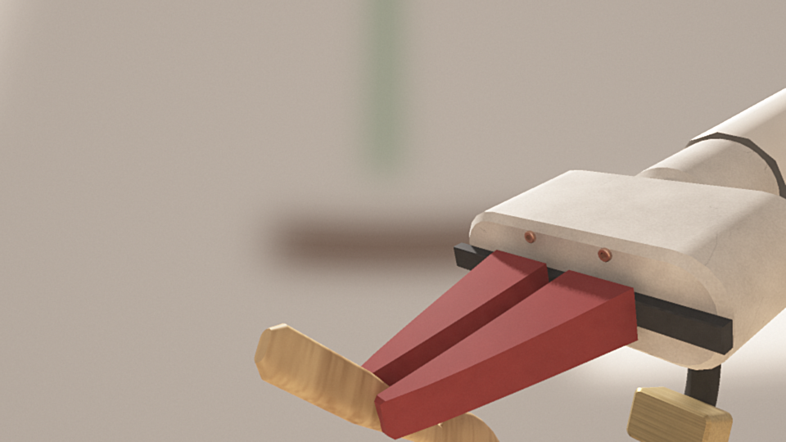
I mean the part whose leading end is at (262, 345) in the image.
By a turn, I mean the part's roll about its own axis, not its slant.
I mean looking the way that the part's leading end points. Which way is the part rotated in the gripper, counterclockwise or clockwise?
clockwise
